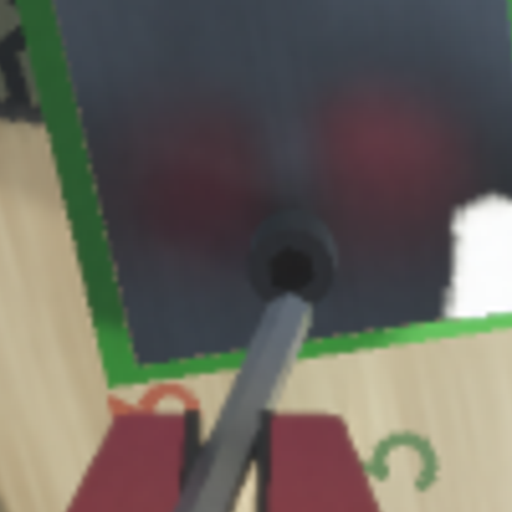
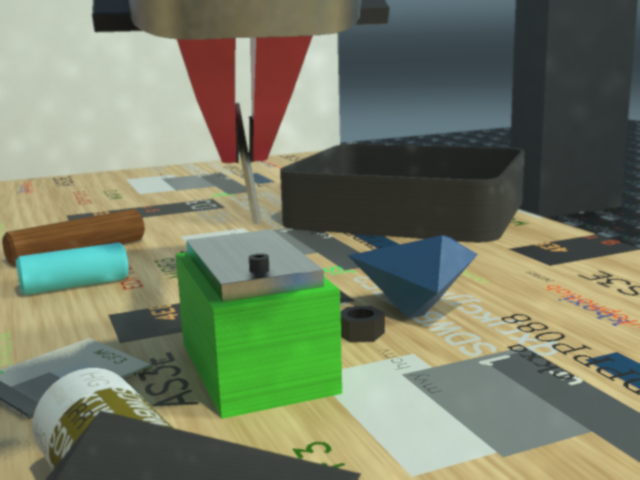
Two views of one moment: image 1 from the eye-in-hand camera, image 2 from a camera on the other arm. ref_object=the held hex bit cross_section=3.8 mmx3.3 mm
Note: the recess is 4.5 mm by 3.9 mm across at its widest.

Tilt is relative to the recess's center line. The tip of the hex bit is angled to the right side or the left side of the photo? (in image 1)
It is angled to the right side.

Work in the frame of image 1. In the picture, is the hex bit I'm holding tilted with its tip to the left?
No

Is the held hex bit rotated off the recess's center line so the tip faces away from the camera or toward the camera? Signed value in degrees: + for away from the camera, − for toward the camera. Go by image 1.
-2

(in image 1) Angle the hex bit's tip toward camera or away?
away

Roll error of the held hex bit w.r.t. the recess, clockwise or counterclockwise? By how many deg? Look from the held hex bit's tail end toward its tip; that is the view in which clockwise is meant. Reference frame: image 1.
Can't tell exactly from this view: somewhere between 23 degrees clockwise and 7 degrees counterclockwise. I'd look again from closer, or from another side.

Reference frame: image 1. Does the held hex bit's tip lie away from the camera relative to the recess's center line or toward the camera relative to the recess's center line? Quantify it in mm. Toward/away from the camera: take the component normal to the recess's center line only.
Toward, 0.9 mm

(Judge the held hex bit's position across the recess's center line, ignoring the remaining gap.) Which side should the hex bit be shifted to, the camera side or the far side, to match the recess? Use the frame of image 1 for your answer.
The far side, 0.9 mm.

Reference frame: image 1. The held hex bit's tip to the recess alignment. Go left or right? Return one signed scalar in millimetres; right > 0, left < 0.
-0.2
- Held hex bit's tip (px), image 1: (290, 313)
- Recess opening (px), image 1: (291, 270)
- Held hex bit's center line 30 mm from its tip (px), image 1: (220, 476)
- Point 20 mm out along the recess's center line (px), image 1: (283, 356)
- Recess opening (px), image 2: (258, 256)
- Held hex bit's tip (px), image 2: (257, 222)
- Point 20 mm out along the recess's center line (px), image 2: (255, 203)
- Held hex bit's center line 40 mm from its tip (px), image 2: (236, 113)
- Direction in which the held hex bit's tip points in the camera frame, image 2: [0.15, 0.94, 0.31]
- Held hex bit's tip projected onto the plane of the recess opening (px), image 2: (259, 255)
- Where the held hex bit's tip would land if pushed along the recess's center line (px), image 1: (294, 261)
